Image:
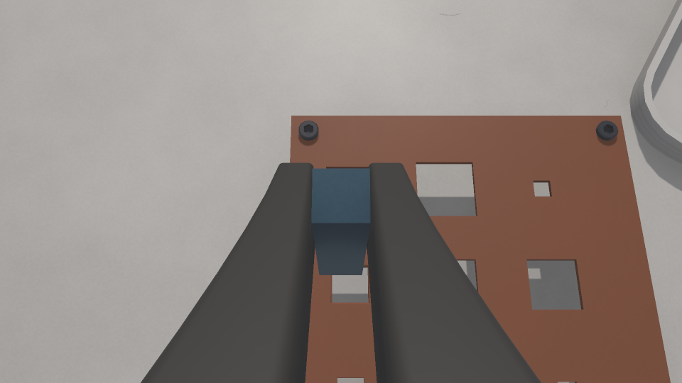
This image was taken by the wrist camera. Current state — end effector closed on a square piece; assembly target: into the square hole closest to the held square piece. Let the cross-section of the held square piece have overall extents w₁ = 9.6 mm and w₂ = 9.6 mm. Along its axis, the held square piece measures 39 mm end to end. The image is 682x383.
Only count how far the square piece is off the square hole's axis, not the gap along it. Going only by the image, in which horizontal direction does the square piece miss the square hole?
Leftward
